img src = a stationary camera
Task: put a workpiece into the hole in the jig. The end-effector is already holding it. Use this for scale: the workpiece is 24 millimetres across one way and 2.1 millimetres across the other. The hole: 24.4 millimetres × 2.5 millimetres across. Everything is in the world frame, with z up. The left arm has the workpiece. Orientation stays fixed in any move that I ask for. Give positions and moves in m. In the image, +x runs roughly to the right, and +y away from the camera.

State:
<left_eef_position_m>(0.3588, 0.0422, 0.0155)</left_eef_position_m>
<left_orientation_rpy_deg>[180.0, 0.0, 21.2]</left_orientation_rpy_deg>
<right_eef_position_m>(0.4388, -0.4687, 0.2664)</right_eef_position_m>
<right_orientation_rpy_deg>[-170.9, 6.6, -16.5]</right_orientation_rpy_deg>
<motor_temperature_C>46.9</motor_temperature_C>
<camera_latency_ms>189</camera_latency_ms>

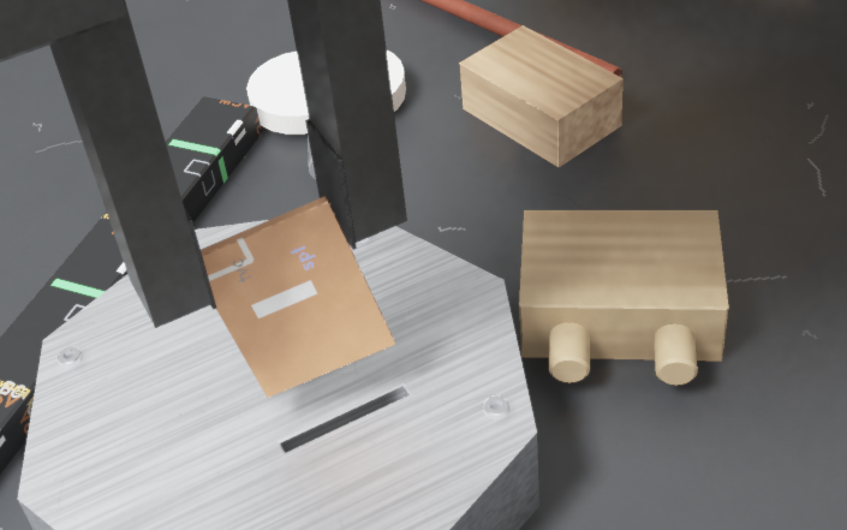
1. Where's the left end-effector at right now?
(0.3588, 0.0422, 0.0155)
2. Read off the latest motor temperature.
46.9 C
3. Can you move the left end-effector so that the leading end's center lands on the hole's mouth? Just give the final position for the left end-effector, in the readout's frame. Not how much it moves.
(0.3599, 0.0386, 0.0061)
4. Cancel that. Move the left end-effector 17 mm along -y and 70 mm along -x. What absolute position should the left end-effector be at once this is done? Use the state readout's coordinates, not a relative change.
(0.2888, 0.0252, 0.0155)
